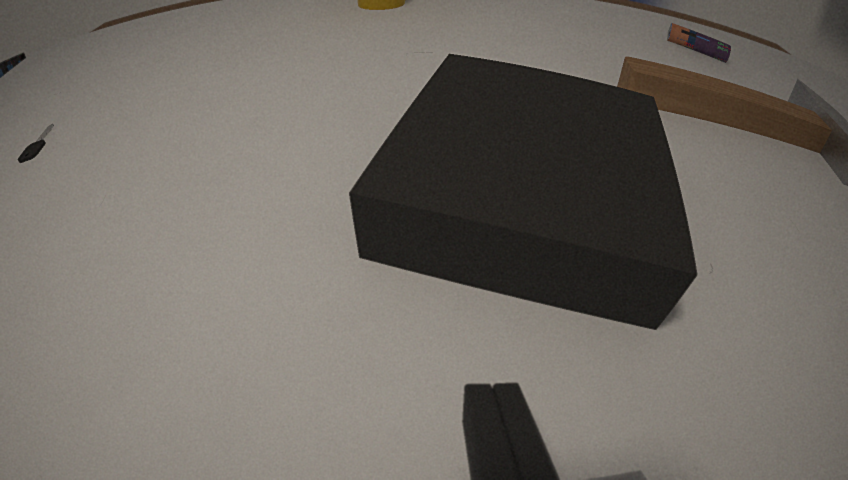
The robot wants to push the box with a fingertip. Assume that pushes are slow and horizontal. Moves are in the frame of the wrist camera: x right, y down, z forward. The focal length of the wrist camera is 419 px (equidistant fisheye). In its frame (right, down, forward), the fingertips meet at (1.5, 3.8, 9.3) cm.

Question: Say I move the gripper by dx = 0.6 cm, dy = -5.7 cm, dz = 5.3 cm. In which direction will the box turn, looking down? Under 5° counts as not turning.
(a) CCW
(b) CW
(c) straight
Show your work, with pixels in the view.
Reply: The push goes from (489, 401) to (484, 186).
In the view, it goes mostly up.
The center of mass is at (537, 159). Projected to the push's height, it's at (540, 145).
The push's line passes left of the center of mass.
Pushing up, left of the center of mass, turns it clockwise.
Answer: b
